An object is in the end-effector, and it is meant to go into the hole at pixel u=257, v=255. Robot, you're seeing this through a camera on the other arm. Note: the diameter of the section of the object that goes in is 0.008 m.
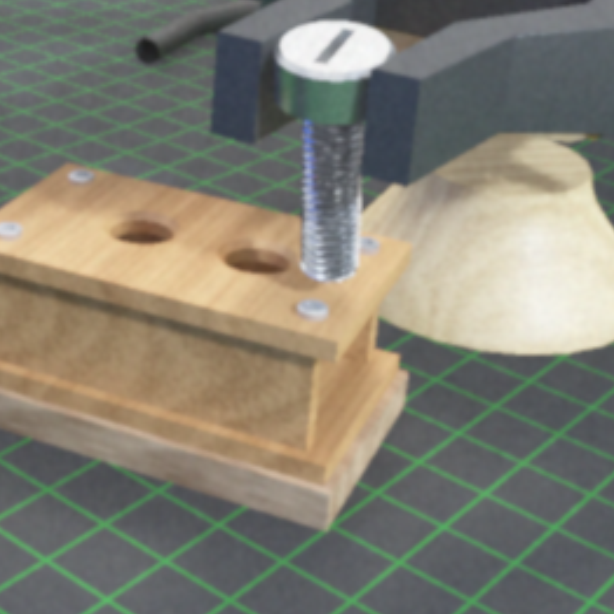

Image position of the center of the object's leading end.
[329, 266]
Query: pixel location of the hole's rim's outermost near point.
[255, 270]
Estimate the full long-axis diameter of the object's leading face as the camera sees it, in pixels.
56
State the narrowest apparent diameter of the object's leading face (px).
33
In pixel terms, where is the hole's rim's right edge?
[290, 259]
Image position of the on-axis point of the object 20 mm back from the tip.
[332, 141]
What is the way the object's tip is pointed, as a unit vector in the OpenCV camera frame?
[0.03, 0.88, 0.48]
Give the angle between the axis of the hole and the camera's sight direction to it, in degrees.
64
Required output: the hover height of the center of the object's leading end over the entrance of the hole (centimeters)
0.41
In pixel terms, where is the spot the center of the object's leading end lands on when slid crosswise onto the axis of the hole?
[259, 230]
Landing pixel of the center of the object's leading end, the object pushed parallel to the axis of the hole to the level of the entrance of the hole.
[326, 293]
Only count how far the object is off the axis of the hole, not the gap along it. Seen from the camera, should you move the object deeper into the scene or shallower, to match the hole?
Deeper
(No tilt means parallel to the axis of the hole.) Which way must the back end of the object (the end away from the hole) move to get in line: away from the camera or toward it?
Away from the camera
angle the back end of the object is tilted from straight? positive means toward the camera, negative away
+10°
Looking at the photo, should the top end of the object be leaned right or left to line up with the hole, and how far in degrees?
Right, 4°
